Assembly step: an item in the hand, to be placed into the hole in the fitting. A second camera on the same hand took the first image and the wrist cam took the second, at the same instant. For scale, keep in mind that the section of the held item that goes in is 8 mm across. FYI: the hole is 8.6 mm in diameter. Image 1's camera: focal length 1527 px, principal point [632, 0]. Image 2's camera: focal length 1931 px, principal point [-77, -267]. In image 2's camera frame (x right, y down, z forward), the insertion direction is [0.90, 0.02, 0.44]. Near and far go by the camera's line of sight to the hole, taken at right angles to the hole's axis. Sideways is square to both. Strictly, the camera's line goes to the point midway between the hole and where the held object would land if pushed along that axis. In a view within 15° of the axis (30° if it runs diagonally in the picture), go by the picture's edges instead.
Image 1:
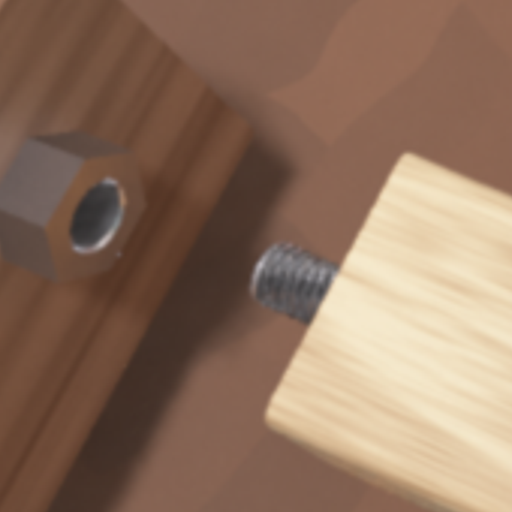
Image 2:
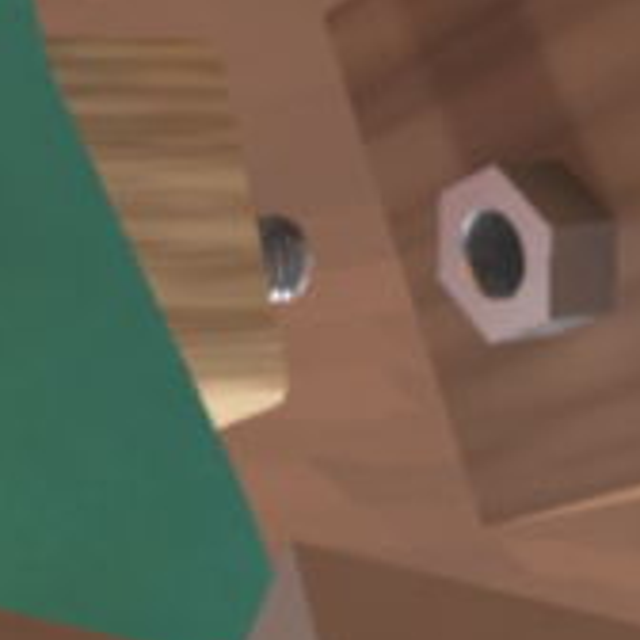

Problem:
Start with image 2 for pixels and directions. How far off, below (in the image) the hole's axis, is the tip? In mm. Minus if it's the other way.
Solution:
-2.1

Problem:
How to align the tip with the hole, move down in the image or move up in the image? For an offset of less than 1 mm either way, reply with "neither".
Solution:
down

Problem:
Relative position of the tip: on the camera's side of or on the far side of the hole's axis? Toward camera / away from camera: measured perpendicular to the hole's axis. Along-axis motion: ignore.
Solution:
far side

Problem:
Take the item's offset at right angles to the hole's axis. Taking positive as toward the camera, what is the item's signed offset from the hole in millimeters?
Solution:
-2.3 mm

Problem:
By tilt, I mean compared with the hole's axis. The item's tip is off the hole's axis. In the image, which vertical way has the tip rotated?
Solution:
Down

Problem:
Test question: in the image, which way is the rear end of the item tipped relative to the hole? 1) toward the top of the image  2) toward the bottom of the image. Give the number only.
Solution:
1
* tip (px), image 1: [269, 271]
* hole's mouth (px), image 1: [97, 216]
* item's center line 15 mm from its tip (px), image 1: [378, 319]
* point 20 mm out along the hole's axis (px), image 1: [231, 269]
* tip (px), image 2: [287, 257]
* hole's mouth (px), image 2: [492, 254]
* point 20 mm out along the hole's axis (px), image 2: [332, 274]
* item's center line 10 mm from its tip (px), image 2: [200, 258]
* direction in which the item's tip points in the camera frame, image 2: [0.90, 0.11, 0.42]
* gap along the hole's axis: 23.3 mm
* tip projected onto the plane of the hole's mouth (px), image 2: [473, 234]
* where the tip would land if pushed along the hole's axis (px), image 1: [115, 210]
